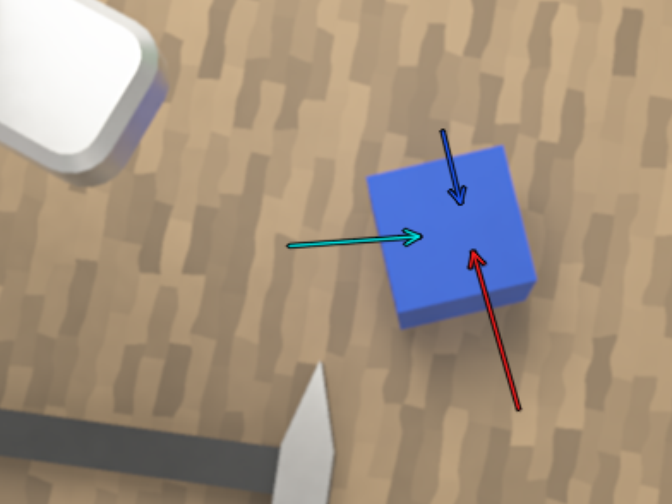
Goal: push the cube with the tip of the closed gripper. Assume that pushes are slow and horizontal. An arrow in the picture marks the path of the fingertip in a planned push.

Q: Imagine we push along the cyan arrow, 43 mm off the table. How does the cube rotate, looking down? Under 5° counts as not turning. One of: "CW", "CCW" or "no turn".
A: no turn
